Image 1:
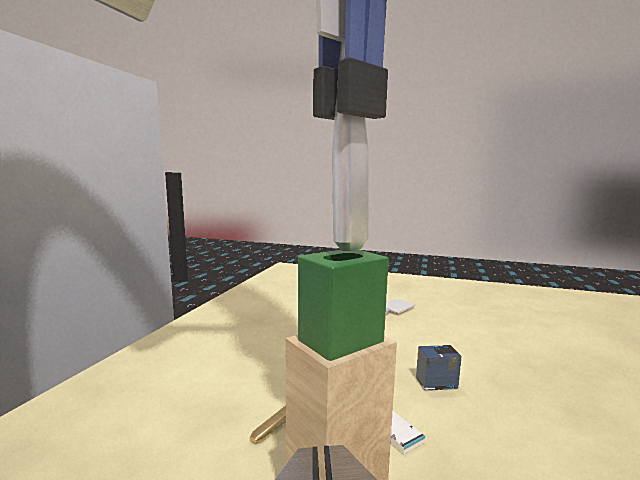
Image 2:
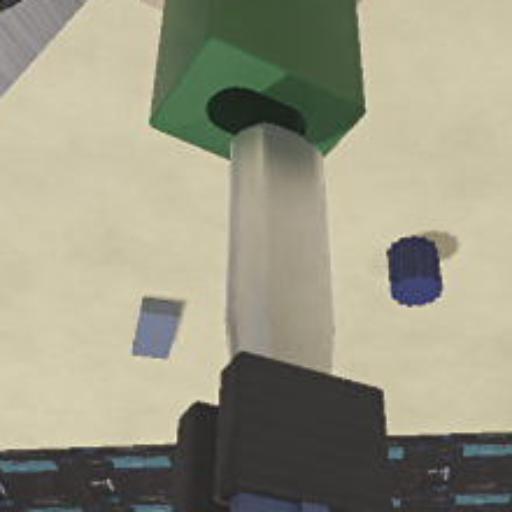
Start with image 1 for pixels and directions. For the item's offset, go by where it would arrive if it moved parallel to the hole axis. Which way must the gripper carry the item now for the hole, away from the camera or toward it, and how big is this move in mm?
Toward the camera, 2.7 mm.
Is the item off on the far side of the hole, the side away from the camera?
Yes
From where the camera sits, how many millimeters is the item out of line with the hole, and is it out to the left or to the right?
3.1 mm, to the right
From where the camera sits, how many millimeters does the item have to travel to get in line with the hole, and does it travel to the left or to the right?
3.1 mm, to the left
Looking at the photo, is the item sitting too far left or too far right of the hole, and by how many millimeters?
Too far right, 3.1 mm
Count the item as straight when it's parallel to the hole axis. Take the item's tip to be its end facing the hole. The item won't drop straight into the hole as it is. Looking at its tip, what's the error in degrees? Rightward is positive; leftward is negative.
+2°
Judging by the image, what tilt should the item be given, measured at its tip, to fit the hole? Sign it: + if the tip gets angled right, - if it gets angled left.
-2°
